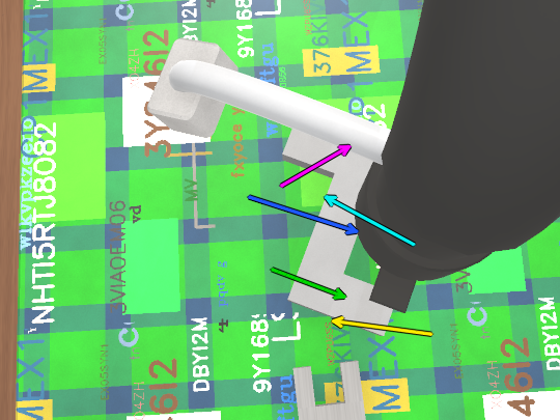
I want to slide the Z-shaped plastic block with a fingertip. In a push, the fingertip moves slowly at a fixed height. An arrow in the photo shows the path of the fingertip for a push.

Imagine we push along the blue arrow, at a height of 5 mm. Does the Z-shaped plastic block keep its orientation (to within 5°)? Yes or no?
Yes
